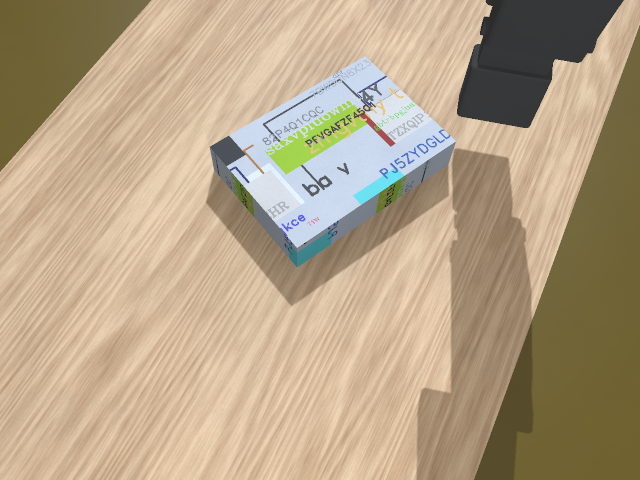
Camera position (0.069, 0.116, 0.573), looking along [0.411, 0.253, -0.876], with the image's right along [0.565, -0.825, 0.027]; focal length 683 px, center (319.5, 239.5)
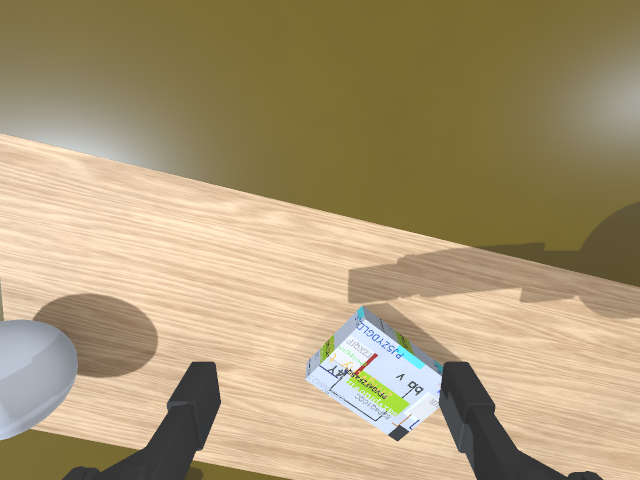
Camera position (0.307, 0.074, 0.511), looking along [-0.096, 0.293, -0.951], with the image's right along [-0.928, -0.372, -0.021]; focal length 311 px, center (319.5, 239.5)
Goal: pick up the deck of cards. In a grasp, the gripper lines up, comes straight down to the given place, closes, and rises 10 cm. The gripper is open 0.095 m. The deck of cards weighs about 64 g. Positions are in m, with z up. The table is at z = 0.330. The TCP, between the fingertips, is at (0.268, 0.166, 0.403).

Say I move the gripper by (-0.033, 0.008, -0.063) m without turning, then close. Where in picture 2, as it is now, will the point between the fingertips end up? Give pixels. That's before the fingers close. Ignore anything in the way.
(371, 335)

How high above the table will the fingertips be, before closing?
0.010 m

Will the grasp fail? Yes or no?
Yes

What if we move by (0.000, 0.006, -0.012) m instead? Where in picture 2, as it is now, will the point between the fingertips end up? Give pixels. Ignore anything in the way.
(323, 373)

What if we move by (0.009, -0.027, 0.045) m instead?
(338, 423)

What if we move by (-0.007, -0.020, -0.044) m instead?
(354, 299)

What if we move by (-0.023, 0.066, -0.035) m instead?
(322, 433)
